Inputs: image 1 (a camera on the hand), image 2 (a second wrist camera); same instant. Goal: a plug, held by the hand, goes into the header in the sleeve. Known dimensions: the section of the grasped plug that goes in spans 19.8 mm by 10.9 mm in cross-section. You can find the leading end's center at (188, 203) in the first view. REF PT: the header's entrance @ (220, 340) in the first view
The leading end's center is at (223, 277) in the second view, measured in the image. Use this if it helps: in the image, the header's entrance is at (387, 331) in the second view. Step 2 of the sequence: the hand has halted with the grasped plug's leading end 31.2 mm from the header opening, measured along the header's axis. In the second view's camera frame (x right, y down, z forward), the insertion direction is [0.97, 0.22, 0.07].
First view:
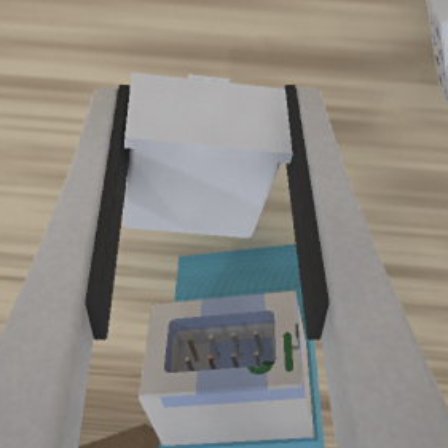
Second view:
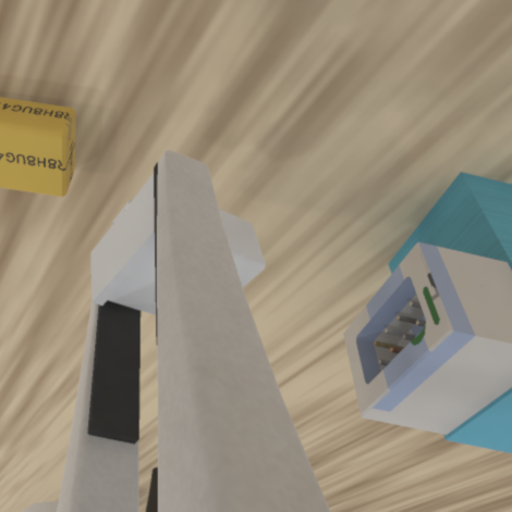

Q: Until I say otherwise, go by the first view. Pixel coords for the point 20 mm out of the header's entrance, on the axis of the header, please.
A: (195, 269)

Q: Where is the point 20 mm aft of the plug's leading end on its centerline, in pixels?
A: (208, 119)

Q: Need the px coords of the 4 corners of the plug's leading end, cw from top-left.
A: (127, 169), (249, 181), (252, 239), (121, 228)

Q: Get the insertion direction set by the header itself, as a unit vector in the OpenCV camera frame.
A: [0.21, 0.77, 0.60]

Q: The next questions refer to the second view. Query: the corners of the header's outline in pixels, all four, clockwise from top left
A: (409, 273), (427, 324), (366, 386), (355, 337)

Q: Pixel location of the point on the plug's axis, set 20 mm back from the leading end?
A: (129, 241)

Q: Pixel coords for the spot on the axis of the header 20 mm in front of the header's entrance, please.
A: (282, 309)

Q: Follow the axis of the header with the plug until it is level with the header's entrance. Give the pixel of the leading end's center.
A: (385, 312)

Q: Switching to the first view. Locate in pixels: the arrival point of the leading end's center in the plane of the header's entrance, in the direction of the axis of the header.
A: (226, 323)

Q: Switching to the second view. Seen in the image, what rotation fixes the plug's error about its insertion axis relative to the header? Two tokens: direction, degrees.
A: clockwise 2

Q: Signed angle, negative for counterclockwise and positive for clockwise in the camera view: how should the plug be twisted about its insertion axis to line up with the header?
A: 2°

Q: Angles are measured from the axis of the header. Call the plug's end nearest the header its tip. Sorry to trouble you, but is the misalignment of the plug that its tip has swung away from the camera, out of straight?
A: Yes

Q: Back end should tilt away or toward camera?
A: away

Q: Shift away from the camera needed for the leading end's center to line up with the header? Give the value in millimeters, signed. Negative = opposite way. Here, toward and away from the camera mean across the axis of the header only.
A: -1.6

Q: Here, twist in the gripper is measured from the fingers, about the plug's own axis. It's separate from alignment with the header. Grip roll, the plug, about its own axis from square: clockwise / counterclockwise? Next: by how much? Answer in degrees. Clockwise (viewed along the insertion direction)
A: 0°

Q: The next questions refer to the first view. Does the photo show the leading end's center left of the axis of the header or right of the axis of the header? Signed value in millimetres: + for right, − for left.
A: 2.2
